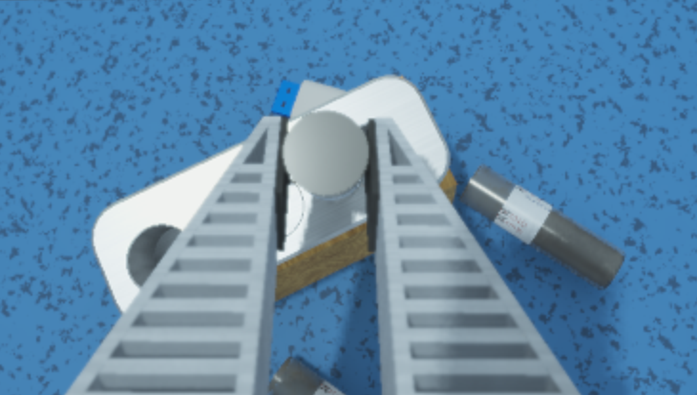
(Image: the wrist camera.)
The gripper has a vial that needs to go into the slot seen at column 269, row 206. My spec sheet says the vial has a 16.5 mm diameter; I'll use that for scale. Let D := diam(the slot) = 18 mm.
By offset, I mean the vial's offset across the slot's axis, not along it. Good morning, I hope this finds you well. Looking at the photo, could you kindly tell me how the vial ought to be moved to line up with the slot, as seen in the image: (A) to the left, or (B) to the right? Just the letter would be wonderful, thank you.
A
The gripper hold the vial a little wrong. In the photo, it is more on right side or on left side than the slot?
Right side
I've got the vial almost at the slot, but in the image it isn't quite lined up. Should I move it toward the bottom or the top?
bottom
